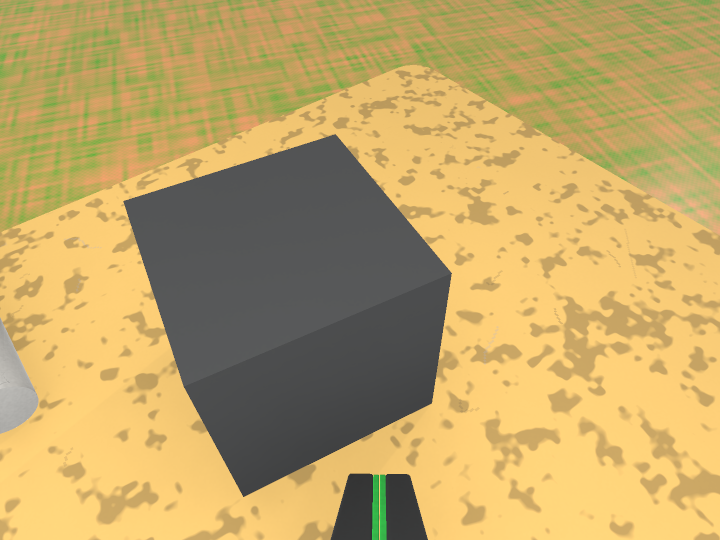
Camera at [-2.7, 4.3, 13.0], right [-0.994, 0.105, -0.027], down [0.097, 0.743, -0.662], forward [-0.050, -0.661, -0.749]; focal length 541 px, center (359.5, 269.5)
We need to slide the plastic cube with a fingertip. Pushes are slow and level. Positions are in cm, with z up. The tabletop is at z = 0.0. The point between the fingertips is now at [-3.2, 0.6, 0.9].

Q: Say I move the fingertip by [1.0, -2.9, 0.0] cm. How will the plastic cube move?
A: It slides along with almost no turn.

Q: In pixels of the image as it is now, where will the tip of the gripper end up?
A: [323, 394]
